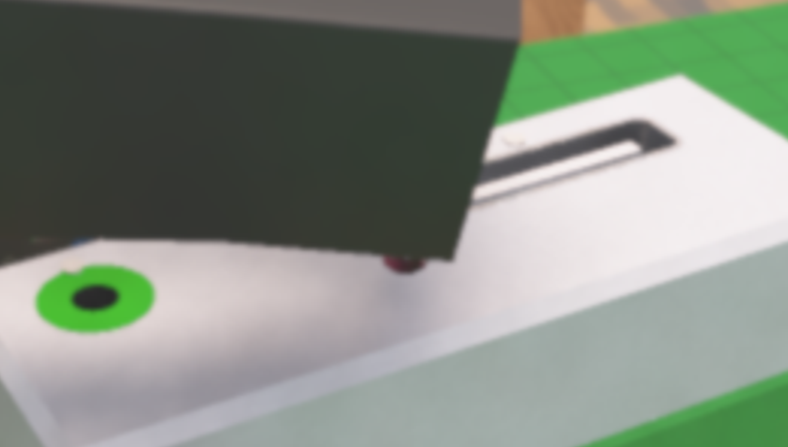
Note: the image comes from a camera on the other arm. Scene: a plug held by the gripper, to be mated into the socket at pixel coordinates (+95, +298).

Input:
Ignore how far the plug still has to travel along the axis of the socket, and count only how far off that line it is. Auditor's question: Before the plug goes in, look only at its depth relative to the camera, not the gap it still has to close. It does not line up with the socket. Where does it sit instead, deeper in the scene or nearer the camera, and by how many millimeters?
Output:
Nearer the camera, 1.3 mm
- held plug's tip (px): [404, 266]
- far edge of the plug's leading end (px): [403, 257]
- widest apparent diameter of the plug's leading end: 32 px
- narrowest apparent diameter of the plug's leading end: 17 px
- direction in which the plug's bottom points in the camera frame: [0.01, 0.81, 0.59]
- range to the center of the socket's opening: 13.0 cm
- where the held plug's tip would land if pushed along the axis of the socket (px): [403, 299]
